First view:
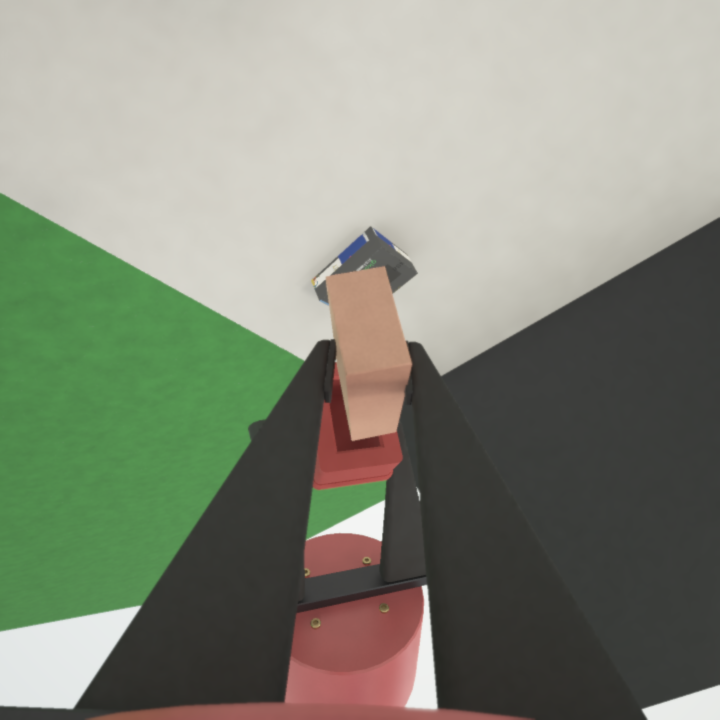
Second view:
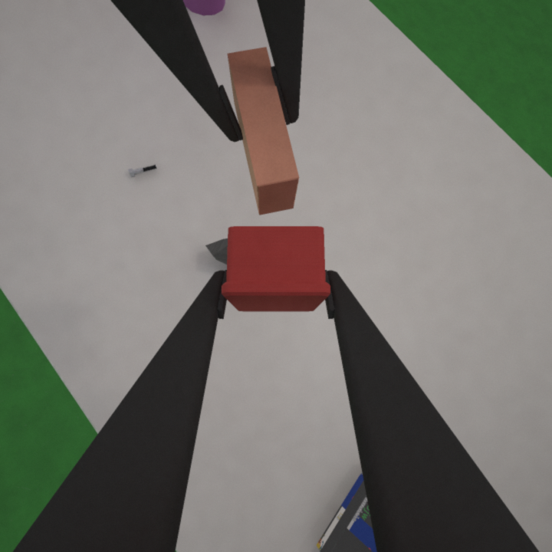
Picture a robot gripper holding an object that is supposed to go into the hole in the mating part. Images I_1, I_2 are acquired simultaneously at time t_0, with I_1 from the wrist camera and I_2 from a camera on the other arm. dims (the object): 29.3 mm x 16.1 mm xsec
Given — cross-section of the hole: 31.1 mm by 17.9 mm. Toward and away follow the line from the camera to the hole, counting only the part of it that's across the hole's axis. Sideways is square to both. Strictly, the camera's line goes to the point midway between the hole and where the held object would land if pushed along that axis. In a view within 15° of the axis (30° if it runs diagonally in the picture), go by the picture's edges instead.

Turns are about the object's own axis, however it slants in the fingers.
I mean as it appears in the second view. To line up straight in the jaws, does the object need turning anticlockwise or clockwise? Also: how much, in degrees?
13° anticlockwise
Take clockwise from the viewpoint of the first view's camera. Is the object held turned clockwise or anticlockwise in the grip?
anticlockwise
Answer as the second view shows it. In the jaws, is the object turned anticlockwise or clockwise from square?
clockwise
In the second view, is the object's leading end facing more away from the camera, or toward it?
toward
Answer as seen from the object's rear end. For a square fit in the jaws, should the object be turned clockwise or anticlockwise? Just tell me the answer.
clockwise
